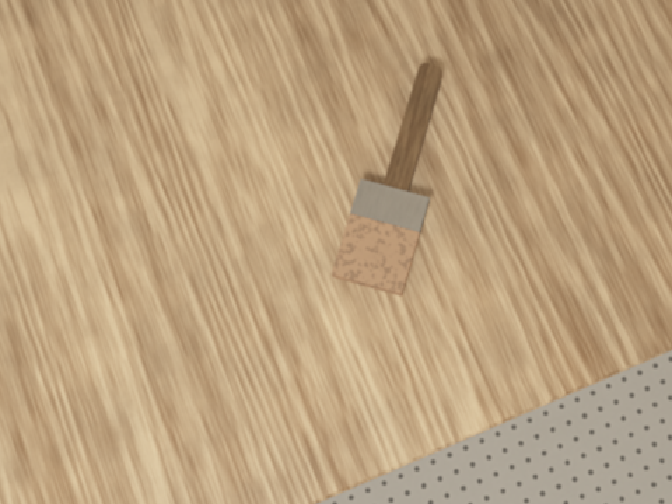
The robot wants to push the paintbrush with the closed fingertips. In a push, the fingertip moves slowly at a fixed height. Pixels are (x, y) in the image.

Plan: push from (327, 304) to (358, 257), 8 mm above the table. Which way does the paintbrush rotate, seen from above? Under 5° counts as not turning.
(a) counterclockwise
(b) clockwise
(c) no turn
c
